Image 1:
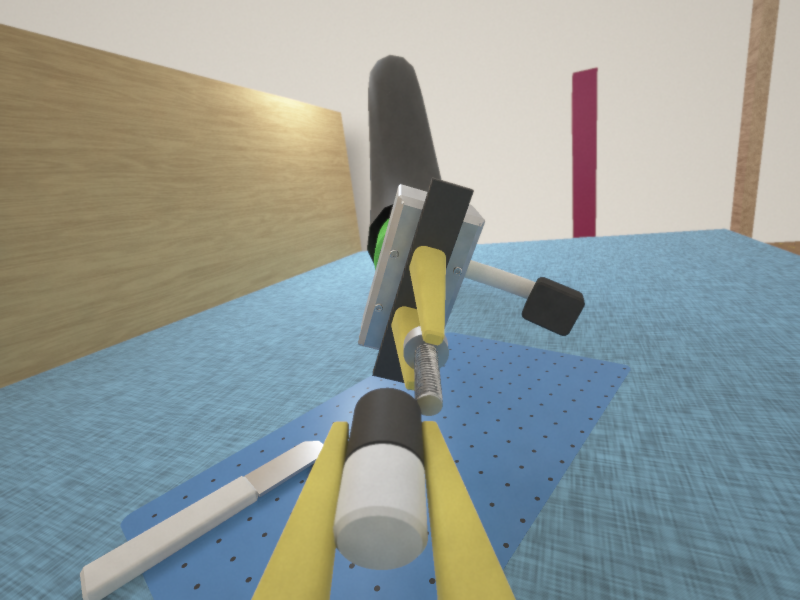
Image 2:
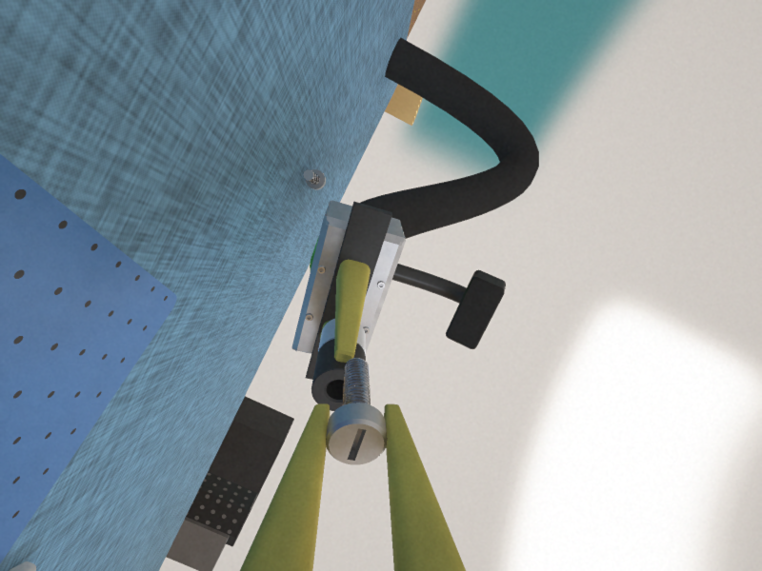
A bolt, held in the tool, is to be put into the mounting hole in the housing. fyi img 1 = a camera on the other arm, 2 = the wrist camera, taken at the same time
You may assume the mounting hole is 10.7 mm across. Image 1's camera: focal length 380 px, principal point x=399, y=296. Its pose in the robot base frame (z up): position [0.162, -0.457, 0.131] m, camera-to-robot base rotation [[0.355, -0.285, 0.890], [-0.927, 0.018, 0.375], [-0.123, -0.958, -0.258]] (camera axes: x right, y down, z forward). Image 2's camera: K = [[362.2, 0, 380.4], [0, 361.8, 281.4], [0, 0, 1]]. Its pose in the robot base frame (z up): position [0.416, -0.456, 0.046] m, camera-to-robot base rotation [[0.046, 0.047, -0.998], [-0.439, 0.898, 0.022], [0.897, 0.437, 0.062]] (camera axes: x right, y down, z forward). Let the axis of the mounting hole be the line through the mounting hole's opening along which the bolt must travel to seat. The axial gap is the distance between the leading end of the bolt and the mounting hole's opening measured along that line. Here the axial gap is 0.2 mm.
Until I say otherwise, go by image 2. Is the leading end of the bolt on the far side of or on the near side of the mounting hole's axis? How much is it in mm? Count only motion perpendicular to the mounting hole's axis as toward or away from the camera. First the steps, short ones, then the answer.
Image 2: leading end at x=356, y=367, mounting hole at x=338, y=391
Image 1: leading end at x=428, y=405, mounting hole at x=387, y=414
Let g be the gap along the axis, d the offset away from image 2's camera, and s the offset to the right in image 2
s ≈ 6.9 mm
In image 2 it looks -9.7 mm out along the axis: 0.65 g + 0.76 d - 0.02 s = -9.7
In image 1 it looks 13.8 mm across the axis (right is positive): -0.98 d + 0.18 s = 13.8
Solving: g = 0.3 mm, d = -12.8 mm
=> near side, 12.8 mm
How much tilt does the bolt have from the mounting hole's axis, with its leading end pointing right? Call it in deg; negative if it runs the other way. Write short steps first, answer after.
Leading end at x=356, y=367
30 mm back along its center line: x=356, y=421
If it were straight, that would be at x=355, y=423
The difference has a component of 0.8 px right
At about 3.02 px/mm, that's 0.8 / 3.02 = 0.3 mm
Its tail end leans asin(0.3 / 30) = 1° that way, so its leading end points left
=> -1
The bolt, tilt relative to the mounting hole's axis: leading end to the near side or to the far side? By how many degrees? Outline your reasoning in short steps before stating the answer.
If it were straight, the bolt would be seen about 37° from end-on
It's seen about 36° from end-on
Its tail end leans 37 - 36 = 1° to the near side, so its leading end points to the far side
=> far side, 1°
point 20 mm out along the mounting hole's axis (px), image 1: x=389, y=378
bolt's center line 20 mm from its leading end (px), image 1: x=427, y=370
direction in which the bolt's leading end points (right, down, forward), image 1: [-0.03, 0.42, -0.91]
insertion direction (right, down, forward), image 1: [-0.01, 0.42, -0.91]
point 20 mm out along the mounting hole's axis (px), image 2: x=335, y=427
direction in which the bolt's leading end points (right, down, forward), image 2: [-0.06, -0.39, 0.92]
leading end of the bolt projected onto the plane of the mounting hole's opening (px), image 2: x=356, y=366
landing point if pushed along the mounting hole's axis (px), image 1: x=428, y=406
